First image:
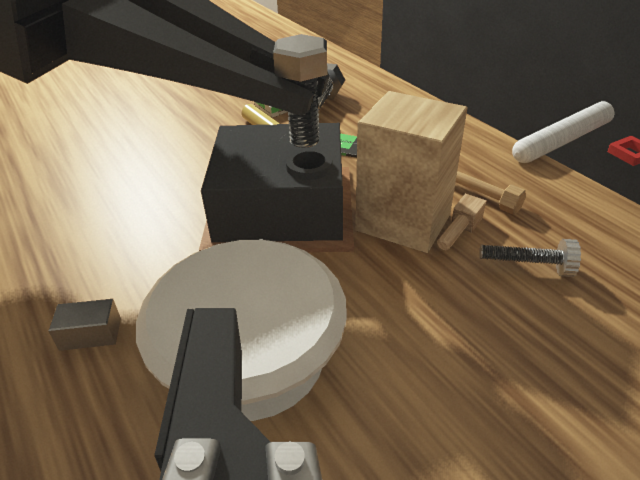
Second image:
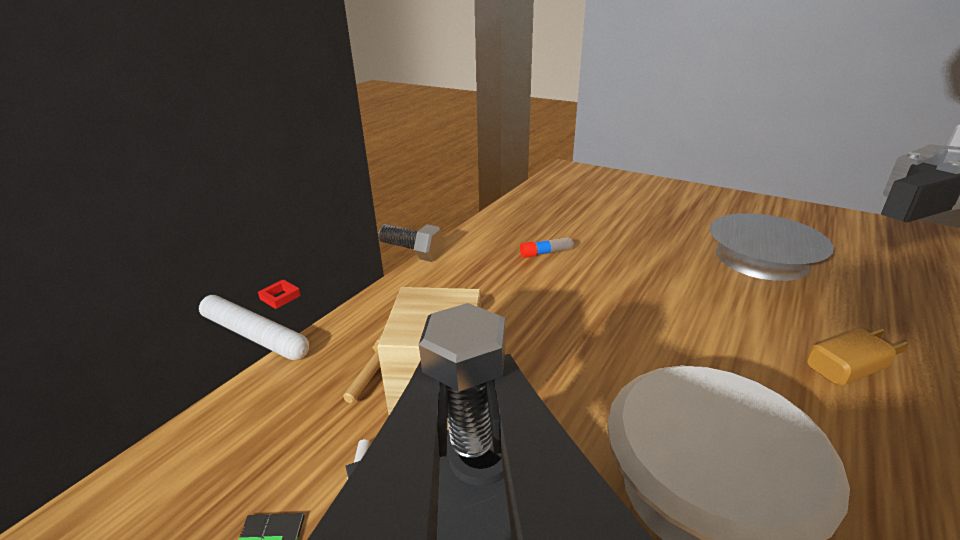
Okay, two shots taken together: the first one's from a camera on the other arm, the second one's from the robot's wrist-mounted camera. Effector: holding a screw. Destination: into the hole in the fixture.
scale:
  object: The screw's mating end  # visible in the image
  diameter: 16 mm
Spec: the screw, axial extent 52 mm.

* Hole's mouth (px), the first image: (309, 159)
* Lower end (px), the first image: (304, 140)
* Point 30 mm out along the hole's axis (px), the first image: (306, 108)
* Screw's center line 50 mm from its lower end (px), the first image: (300, 47)
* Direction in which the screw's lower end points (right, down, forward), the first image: [0.03, 0.78, 0.63]
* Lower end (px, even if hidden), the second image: (471, 440)
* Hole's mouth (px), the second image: (480, 448)
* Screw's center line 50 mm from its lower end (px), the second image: (463, 331)
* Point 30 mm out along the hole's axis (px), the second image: (479, 391)
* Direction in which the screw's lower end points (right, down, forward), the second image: [0.06, 0.85, 0.52]
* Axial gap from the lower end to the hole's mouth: 9.2 mm
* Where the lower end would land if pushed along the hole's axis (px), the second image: (472, 456)
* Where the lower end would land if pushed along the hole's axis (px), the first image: (305, 155)
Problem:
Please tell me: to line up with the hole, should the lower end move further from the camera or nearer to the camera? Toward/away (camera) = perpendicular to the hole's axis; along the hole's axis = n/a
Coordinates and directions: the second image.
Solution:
Further
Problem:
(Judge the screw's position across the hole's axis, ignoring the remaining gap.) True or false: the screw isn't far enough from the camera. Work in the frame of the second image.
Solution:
True
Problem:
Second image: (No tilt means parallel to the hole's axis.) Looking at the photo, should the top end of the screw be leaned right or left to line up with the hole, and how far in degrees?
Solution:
Right, 2°
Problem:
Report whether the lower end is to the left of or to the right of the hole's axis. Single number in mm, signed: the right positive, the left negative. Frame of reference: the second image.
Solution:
-3.2
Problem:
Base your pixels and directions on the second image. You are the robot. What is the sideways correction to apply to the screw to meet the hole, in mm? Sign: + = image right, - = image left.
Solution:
+3.2 mm
